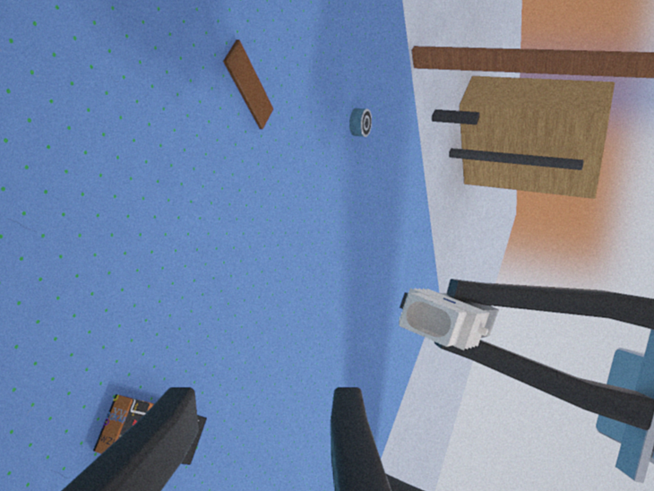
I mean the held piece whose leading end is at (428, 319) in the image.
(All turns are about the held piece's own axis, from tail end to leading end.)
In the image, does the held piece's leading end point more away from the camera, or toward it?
toward
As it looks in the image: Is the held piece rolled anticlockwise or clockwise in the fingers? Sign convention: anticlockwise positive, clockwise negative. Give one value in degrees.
-6
